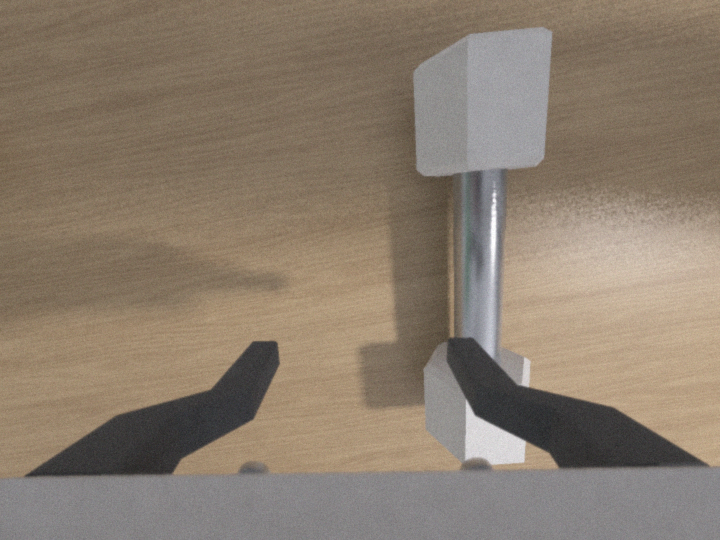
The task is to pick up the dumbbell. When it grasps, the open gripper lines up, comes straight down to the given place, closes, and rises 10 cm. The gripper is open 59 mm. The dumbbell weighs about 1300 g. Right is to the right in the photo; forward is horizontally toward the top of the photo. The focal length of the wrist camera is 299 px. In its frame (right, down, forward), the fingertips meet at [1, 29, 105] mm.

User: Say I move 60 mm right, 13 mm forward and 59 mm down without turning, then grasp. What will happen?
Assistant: It's held firmly, and lifts cleanly.

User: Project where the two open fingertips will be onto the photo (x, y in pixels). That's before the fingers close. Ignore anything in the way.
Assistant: [419, 273] and [531, 271]

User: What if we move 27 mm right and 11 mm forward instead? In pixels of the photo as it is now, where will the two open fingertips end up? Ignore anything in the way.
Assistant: [356, 324] and [528, 321]

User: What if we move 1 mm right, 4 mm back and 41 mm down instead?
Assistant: [303, 317] and [424, 315]
